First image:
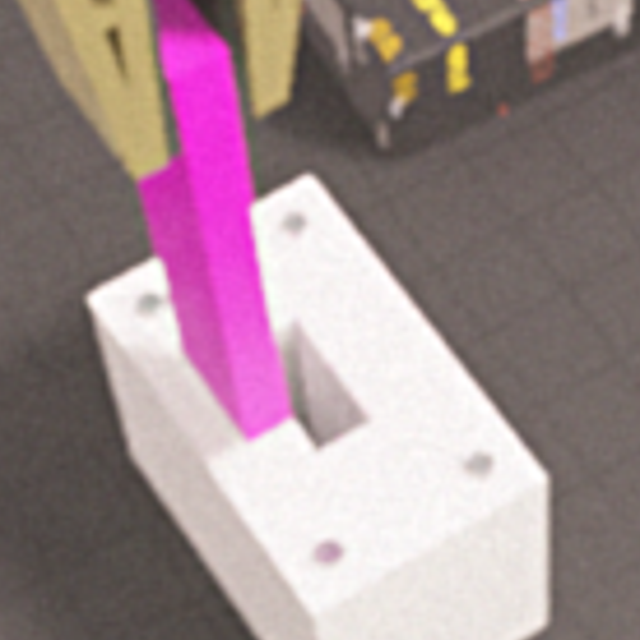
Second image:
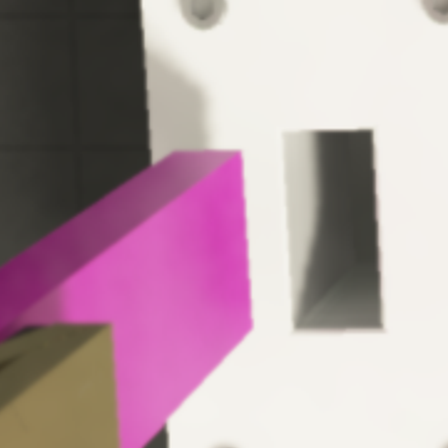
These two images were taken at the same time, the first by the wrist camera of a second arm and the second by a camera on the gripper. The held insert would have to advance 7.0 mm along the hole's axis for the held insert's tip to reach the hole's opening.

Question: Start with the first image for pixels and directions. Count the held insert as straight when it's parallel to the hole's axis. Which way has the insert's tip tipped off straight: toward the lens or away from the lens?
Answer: Away from the lens, by 2°.
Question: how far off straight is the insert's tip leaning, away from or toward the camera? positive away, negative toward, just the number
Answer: +2°
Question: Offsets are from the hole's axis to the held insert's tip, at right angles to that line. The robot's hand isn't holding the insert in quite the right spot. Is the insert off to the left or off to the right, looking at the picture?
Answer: It's off to the left.
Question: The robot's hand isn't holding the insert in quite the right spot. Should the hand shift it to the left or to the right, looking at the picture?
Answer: It should shift it to the right.
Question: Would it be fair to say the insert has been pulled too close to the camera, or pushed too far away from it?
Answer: pulled
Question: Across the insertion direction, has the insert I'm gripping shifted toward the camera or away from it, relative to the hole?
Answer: It has shifted toward the camera.
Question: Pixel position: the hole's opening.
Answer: (305, 383)
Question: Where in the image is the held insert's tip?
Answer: (234, 386)
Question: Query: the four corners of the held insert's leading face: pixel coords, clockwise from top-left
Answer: (179, 350), (221, 326), (291, 422), (248, 447)
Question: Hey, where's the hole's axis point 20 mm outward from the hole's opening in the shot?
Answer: (291, 295)
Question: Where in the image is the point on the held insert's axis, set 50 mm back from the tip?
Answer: (186, 153)
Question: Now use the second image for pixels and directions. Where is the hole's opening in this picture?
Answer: (331, 230)
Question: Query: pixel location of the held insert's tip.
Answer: (214, 240)
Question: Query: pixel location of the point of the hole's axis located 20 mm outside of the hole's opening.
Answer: (288, 272)
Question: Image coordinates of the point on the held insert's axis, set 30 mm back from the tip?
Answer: (120, 320)
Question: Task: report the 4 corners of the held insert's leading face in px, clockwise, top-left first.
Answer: (174, 150), (242, 149), (253, 329), (186, 330)
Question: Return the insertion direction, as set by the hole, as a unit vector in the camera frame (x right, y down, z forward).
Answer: [0.00, -0.16, 0.99]
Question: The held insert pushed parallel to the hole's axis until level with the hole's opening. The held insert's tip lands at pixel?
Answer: (231, 226)
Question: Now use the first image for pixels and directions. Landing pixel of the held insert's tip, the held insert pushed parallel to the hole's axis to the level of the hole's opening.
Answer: (240, 415)
